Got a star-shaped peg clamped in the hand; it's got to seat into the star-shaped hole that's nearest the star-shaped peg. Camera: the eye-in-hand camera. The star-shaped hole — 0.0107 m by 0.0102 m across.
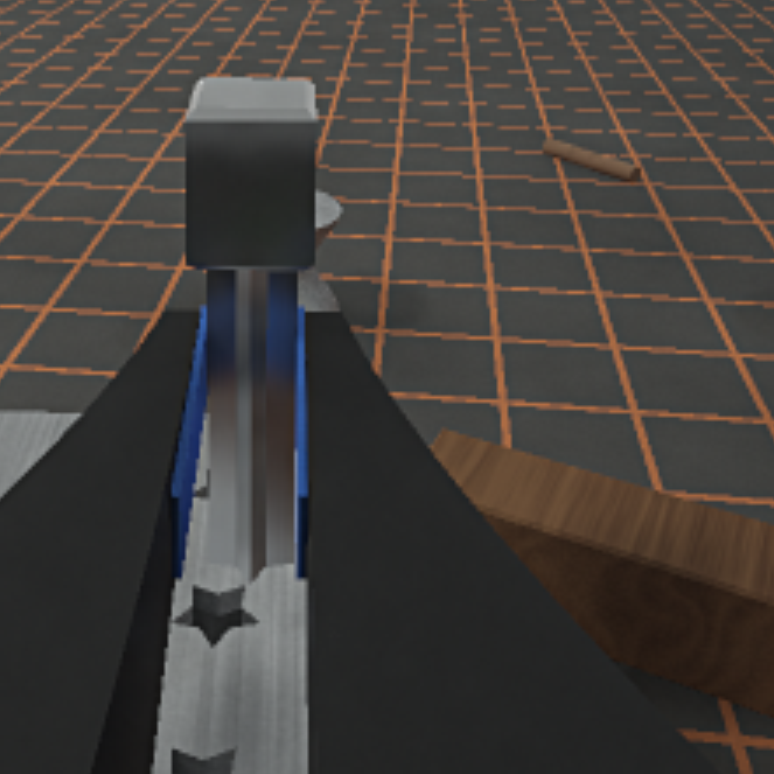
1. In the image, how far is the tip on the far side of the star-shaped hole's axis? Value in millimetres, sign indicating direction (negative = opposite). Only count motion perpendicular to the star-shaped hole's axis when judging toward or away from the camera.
-2.8
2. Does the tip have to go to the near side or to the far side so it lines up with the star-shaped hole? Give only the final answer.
far side
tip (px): (251, 553)
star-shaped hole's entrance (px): (216, 612)
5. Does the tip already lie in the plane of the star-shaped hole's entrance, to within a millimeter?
no
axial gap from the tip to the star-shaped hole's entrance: 10.2 mm
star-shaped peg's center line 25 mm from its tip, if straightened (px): (252, 357)
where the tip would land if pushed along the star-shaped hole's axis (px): (251, 628)
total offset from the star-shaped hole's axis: 5.0 mm
